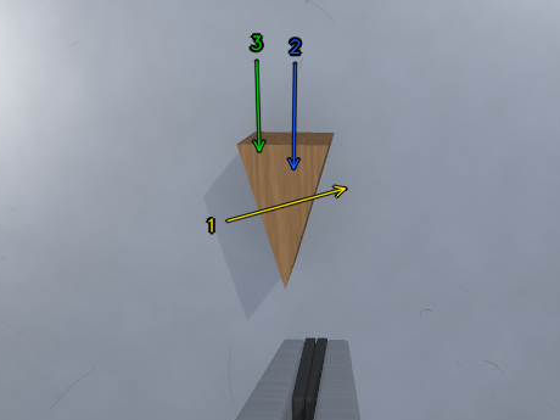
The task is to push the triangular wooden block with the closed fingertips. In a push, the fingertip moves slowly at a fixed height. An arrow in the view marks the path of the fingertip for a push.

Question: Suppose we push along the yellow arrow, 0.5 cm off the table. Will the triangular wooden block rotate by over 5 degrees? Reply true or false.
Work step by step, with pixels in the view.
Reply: The push goes from (227, 221) to (344, 188).
In the view, it goes mostly right.
The center of mass is at (289, 184). Projected to the push's height, it's at (294, 177).
The push's line passes below the center of mass.
Pushing right, below the center of mass, turns it counterclockwise.
Answer: true
